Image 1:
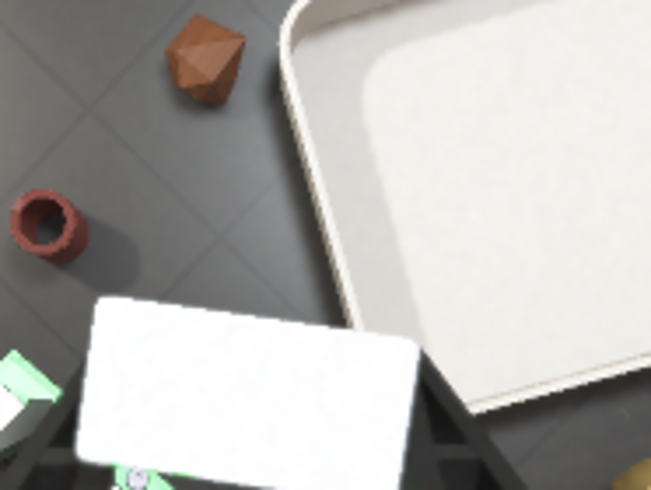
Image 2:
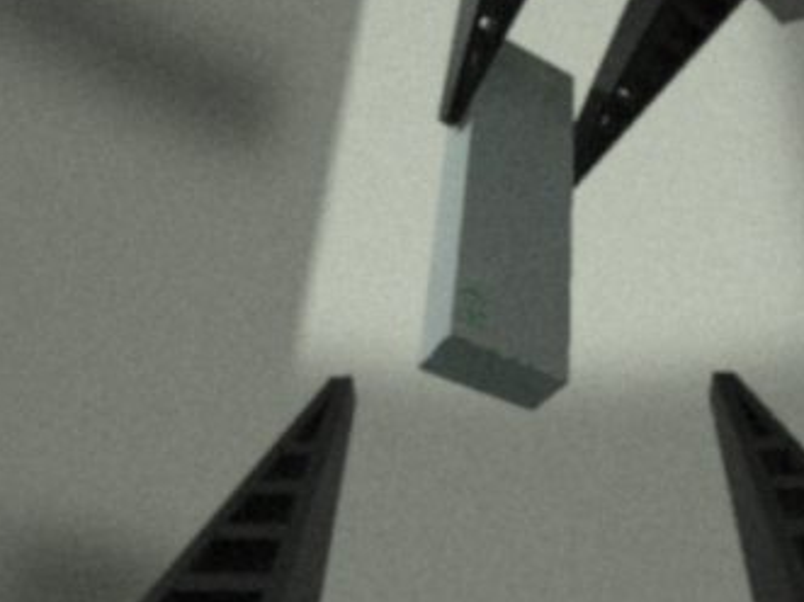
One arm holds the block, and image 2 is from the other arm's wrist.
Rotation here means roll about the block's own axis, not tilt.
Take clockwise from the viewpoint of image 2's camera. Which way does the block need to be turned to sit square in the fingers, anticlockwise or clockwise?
Clockwise

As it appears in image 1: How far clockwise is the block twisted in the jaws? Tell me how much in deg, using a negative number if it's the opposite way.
9

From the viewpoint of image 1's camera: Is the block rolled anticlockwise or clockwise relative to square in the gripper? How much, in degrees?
Clockwise, 9°

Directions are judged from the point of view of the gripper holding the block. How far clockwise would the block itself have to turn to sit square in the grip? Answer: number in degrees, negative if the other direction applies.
-9
